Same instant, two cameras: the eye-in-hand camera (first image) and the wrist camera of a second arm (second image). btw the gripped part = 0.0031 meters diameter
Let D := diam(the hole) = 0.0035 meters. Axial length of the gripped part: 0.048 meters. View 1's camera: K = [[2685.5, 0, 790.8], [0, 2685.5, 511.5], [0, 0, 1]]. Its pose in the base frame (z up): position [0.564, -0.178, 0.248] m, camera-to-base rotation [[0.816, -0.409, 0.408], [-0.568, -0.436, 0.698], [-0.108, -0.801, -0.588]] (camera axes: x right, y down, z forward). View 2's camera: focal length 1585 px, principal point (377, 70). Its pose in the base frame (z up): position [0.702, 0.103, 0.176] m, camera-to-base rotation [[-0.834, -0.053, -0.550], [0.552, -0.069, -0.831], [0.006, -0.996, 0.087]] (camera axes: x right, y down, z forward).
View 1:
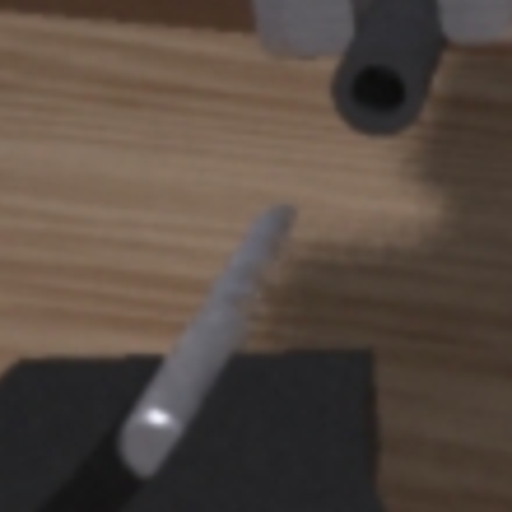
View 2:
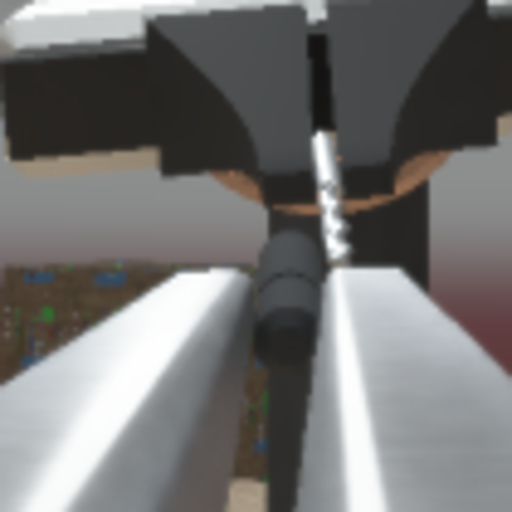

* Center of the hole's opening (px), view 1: (378, 91)
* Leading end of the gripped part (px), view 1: (280, 227)
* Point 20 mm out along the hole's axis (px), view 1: (344, 166)
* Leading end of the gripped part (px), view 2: (343, 270)
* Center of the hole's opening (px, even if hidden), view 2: (290, 261)
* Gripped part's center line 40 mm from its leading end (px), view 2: (325, 161)
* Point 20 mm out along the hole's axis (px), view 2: (290, 208)
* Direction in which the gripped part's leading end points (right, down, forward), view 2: [0.08, 0.23, -0.97]
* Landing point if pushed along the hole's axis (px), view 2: (347, 309)
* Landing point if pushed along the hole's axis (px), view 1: (306, 174)
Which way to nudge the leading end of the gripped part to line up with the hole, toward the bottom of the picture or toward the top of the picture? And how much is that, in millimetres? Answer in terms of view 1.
Up, 5 mm
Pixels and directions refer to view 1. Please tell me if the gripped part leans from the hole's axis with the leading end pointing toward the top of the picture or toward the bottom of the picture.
Down
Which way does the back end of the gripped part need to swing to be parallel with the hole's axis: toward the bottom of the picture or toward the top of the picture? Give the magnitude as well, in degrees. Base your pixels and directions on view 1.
Down, 4°
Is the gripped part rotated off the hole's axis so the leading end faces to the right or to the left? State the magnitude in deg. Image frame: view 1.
Left, 1°
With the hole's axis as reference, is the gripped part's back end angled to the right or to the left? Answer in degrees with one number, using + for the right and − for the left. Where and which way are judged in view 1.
1
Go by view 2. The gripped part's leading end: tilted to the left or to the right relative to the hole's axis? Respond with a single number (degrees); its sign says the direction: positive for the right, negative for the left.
1
